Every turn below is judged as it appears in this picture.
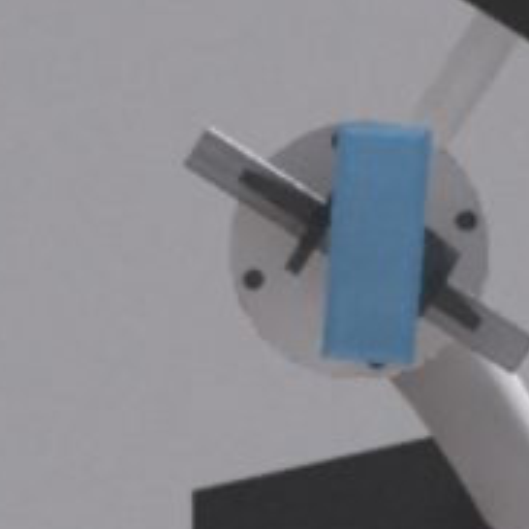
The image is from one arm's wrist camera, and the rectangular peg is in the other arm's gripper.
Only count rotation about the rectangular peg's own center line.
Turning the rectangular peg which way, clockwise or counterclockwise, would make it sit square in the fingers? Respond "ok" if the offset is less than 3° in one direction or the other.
Clockwise
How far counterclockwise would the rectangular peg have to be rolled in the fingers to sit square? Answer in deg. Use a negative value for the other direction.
-29
